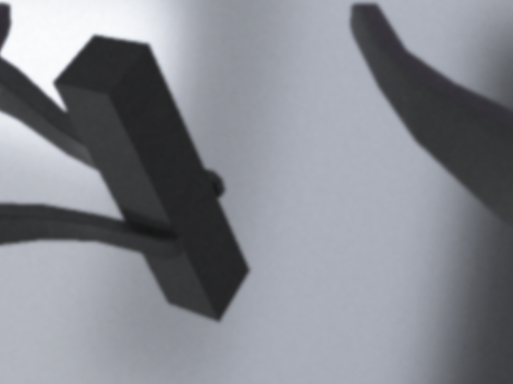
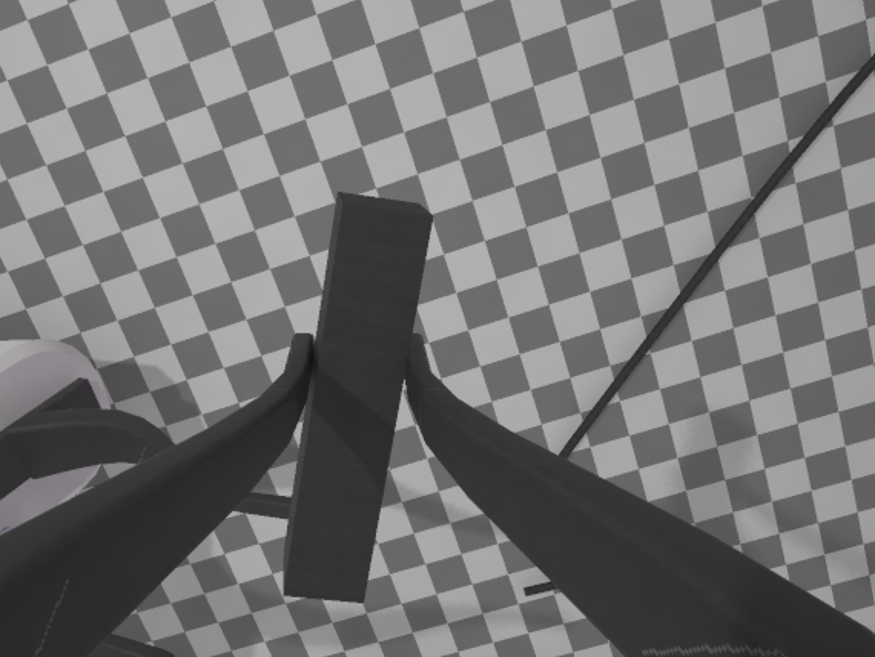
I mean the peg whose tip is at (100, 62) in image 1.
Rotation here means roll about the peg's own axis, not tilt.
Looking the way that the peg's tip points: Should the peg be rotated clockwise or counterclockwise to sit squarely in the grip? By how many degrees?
5 deg clockwise
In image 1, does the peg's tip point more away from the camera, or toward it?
toward
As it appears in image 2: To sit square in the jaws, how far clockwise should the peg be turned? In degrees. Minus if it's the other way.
5
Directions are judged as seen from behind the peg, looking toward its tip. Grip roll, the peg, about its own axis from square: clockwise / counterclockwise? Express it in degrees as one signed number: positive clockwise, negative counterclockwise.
-5
